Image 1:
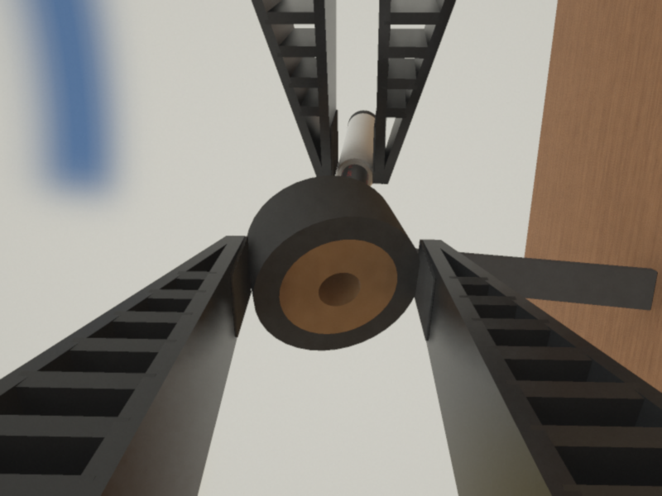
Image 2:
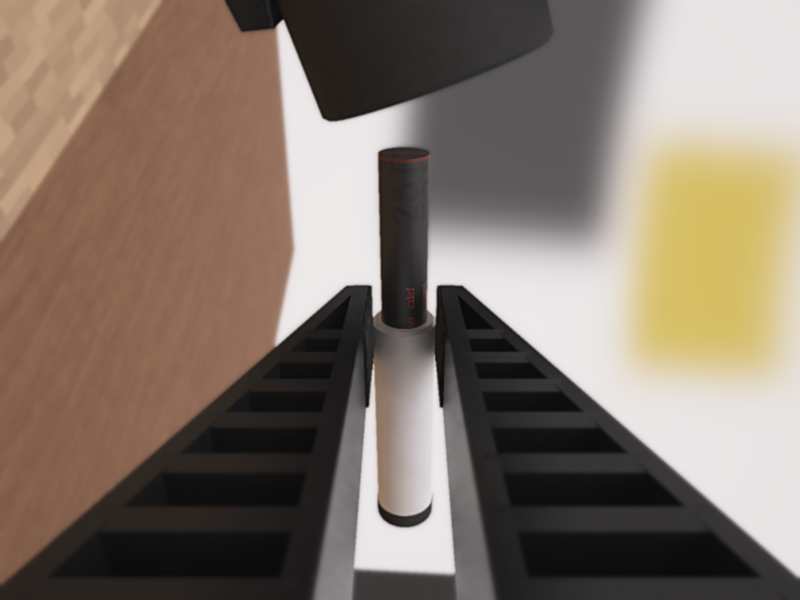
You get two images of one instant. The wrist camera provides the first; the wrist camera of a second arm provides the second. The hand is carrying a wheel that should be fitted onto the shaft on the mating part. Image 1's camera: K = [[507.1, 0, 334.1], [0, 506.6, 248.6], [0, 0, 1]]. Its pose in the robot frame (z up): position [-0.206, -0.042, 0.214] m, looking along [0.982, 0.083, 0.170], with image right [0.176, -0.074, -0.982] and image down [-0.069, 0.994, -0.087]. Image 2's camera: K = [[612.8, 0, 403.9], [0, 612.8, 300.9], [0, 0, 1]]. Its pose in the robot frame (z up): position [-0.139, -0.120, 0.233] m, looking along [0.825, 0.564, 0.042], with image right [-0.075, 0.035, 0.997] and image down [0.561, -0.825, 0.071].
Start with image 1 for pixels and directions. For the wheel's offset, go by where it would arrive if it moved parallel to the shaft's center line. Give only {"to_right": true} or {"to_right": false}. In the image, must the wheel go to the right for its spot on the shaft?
{"to_right": true}

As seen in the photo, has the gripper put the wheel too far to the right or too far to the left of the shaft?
It has put it too far to the left.

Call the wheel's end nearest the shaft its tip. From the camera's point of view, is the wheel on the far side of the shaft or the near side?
The near side

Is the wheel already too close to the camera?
Yes

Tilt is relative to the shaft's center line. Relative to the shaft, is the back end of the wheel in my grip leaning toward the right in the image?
Yes

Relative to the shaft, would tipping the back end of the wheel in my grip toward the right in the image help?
No
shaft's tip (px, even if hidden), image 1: (346, 226)
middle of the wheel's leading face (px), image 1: (321, 242)
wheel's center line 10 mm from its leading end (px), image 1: (330, 265)
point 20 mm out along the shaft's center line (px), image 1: (339, 266)
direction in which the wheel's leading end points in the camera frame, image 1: [-0.23, -0.57, 0.79]
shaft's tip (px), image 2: (403, 152)
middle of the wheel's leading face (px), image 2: (435, 79)
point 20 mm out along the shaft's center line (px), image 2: (403, 29)
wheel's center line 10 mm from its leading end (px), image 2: (415, 16)
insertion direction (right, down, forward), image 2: [0.00, 0.89, 0.46]
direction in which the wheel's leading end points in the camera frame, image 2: [0.33, 0.86, 0.38]
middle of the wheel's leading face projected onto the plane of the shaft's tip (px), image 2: (434, 155)
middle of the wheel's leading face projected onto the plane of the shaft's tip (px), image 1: (327, 218)
